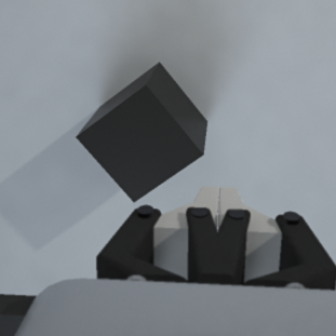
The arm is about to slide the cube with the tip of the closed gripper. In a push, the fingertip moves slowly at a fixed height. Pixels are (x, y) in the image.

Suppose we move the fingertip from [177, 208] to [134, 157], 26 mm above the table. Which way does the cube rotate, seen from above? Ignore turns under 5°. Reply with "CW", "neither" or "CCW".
CW
